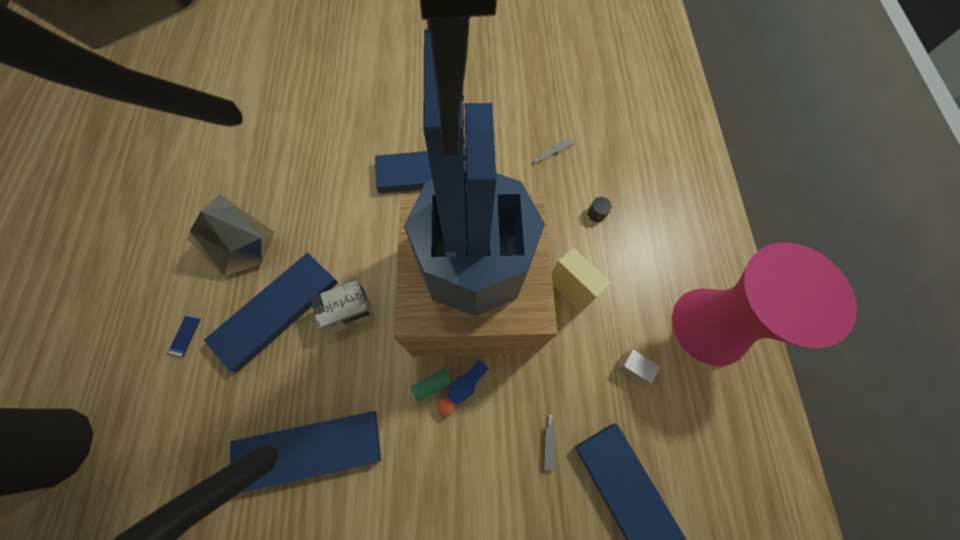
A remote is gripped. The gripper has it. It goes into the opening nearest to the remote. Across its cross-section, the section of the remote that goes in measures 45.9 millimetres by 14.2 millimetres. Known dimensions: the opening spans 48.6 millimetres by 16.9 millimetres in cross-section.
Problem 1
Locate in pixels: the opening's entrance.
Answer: (443, 225)
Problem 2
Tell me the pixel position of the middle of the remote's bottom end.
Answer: (455, 221)
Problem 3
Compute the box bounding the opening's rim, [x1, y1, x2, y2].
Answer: [431, 194, 455, 257]
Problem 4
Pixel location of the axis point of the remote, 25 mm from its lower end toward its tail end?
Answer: (454, 205)
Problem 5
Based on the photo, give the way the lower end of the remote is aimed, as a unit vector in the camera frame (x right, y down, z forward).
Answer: [-0.02, 0.29, 0.96]
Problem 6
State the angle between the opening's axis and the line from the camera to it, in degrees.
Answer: 27
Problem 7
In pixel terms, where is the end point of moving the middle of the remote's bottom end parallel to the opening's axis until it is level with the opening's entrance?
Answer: (455, 222)
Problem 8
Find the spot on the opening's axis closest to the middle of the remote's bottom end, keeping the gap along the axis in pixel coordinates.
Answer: (443, 224)
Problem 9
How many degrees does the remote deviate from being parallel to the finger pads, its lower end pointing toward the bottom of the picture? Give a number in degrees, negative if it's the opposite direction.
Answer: -3
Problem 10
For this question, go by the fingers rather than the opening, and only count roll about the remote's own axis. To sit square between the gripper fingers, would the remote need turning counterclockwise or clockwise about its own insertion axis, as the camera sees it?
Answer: Counterclockwise
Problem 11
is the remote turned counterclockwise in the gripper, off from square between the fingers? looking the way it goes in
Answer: no
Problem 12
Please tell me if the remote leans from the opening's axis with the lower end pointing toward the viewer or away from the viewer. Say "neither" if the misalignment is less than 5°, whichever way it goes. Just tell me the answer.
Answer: neither
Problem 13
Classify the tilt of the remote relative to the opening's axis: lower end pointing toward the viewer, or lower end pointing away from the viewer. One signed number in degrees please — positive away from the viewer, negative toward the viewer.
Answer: +3
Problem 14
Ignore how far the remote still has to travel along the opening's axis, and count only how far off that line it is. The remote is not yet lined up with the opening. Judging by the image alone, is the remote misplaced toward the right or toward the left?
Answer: Toward the right
